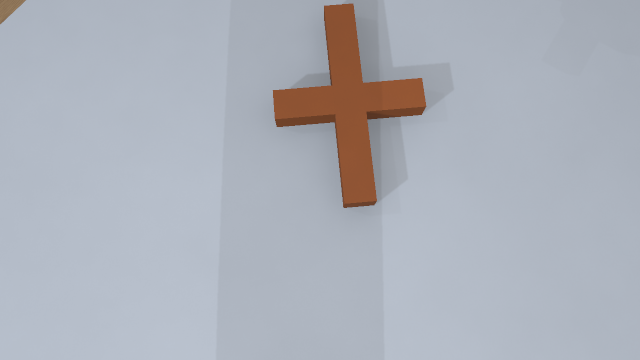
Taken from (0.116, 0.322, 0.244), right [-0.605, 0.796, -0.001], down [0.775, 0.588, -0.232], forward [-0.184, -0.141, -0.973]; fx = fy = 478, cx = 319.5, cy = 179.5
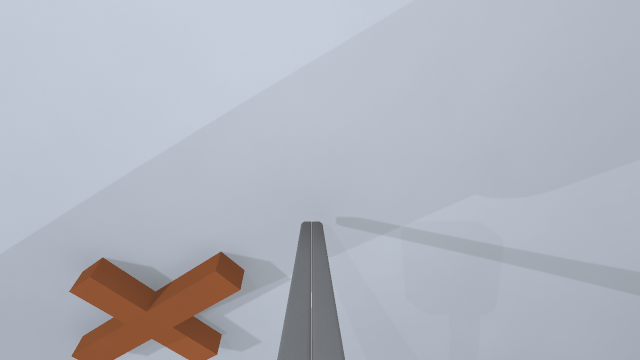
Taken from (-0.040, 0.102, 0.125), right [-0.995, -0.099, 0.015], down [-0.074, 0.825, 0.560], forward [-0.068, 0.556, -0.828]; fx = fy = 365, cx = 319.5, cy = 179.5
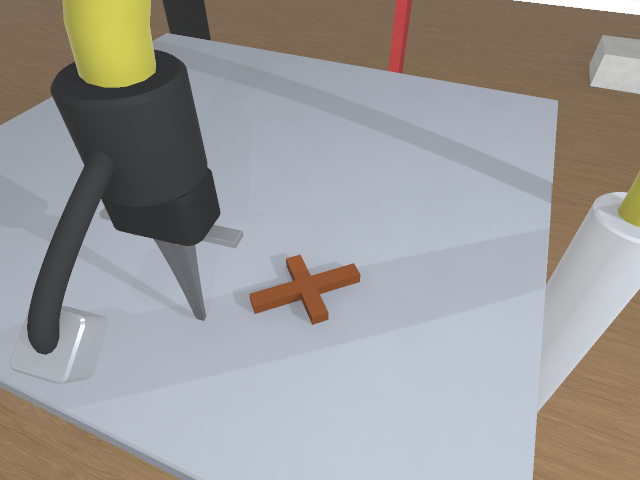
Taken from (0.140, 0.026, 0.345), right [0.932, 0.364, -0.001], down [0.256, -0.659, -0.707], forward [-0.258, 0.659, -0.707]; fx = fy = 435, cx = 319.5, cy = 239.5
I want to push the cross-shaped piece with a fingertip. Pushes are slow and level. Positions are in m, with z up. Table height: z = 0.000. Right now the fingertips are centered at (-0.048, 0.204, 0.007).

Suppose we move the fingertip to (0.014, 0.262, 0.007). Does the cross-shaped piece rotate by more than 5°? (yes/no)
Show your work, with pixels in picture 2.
The push goes from (311, 224) to (178, 304).
In picture 2, it goes mostly left.
The center of mass is at (153, 315).
The push's line passes through the center of mass.
Pushing left, through the center of mass, slides it with almost no turn.
Answer: no
